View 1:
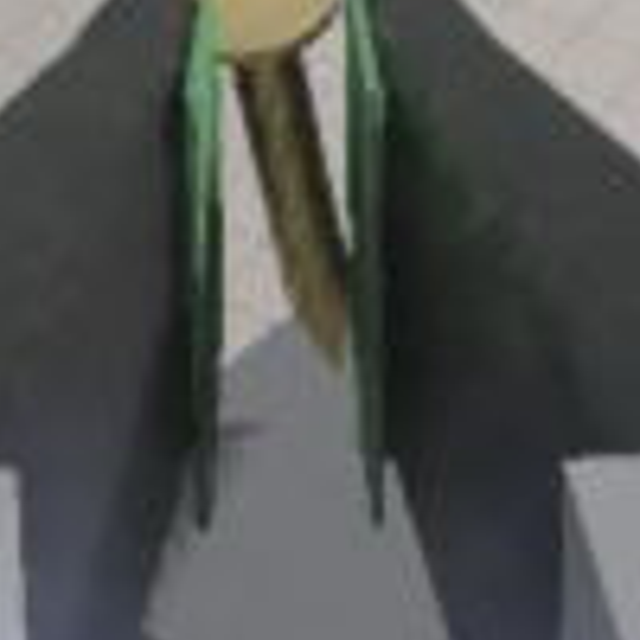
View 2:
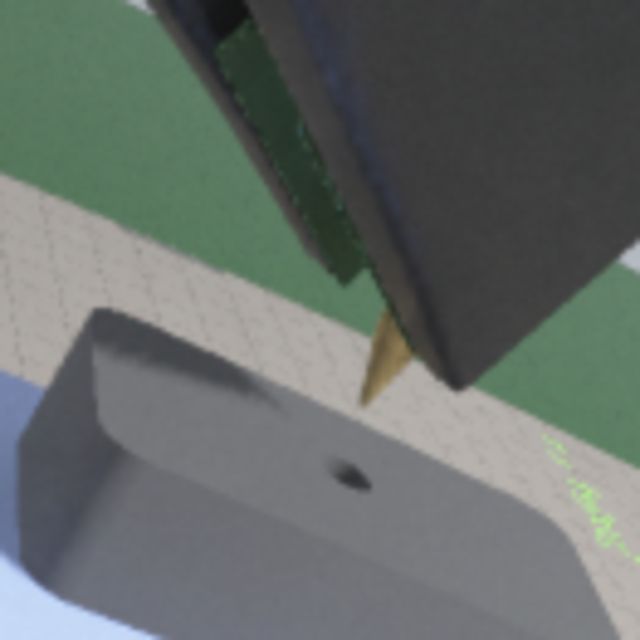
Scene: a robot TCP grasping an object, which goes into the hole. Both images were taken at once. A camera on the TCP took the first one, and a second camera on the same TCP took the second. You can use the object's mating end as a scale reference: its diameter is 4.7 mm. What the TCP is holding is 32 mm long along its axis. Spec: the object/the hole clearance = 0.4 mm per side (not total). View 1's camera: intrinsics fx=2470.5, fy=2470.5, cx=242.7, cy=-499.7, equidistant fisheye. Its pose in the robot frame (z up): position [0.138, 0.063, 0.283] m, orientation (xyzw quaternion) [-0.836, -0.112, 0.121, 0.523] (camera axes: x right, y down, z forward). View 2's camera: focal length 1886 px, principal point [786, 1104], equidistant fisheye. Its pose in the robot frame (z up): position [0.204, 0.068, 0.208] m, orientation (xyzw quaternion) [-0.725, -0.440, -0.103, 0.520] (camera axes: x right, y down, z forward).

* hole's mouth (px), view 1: [387, 432]
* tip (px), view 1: [338, 368]
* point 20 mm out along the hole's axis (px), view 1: [372, 222]
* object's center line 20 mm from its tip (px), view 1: [287, 151]
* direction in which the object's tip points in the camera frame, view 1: [0.18, 0.89, 0.41]
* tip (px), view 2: [361, 406]
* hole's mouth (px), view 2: [343, 471]
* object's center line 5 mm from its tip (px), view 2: [390, 355]
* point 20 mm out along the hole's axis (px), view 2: [478, 275]
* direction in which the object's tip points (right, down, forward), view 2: [-0.54, 0.73, 0.42]
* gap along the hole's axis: 0.45 cm
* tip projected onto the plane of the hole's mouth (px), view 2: [332, 449]
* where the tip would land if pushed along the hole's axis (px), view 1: [342, 412]
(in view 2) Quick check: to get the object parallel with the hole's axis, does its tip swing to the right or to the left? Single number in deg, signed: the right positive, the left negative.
-4.8
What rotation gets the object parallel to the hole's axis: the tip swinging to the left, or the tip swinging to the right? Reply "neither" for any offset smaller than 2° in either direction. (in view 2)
left
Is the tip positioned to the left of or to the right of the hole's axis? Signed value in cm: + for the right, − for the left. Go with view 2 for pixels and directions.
-0.18
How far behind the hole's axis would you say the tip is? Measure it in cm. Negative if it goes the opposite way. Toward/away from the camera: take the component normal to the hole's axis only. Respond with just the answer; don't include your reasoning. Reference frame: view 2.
0.33
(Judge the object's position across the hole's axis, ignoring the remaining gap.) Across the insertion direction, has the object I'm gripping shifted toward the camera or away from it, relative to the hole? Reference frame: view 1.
It has shifted away from the camera.
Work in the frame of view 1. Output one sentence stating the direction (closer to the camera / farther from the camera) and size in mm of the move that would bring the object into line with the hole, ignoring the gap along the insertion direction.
Move it 2.3 mm closer to the camera.
